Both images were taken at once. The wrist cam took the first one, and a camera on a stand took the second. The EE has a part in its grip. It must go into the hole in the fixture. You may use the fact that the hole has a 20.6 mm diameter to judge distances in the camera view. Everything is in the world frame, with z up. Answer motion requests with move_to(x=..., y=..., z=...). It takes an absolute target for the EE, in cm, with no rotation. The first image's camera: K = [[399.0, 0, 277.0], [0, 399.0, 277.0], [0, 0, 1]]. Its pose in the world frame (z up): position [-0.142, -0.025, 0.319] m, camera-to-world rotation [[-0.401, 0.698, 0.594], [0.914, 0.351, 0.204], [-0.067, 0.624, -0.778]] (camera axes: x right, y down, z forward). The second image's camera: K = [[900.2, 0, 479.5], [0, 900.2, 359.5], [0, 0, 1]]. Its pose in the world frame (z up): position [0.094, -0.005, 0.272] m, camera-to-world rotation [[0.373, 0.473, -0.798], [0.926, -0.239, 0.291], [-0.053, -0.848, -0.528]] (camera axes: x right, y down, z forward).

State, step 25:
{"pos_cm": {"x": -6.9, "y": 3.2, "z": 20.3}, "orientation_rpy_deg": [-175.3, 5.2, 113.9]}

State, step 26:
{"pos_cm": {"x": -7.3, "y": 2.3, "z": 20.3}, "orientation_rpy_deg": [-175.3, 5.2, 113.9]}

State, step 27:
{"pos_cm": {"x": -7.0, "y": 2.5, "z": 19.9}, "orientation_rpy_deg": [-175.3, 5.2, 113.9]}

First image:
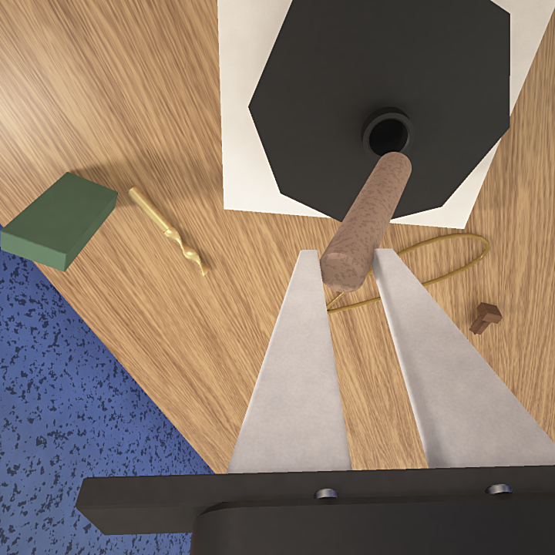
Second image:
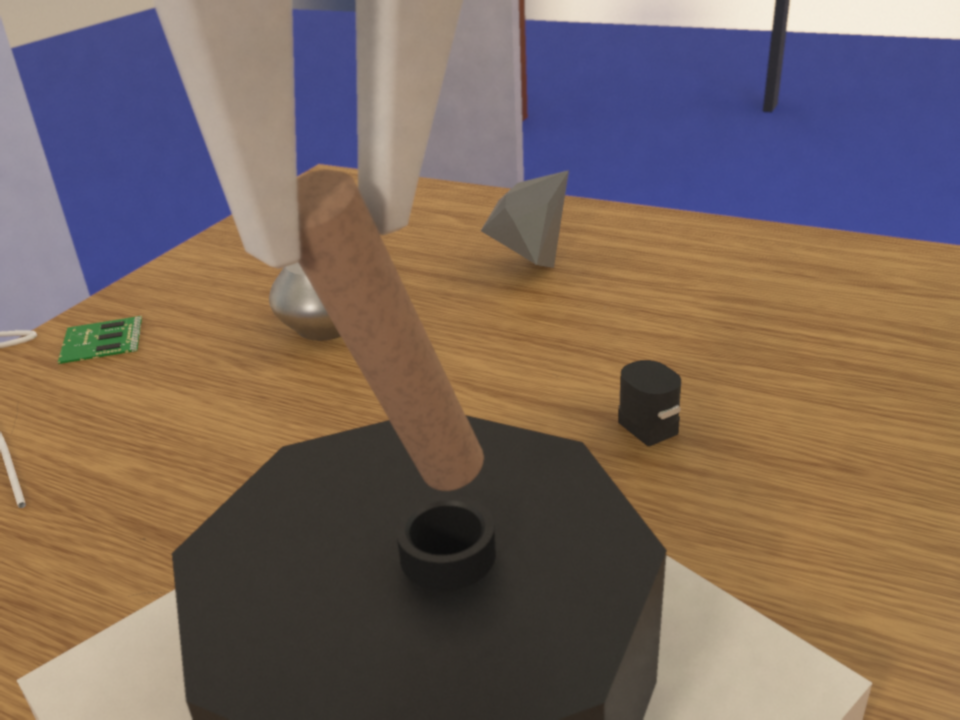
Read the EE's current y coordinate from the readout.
2.5 cm
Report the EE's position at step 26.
{"x": -7.3, "y": 2.3, "z": 20.3}
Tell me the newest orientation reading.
[-175.3, 5.2, 113.9]
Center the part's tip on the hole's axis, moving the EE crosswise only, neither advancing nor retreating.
move_to(x=-7.5, y=2.2, z=19.9)
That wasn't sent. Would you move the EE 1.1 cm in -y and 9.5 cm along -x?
move_to(x=-16.5, y=1.4, z=19.9)
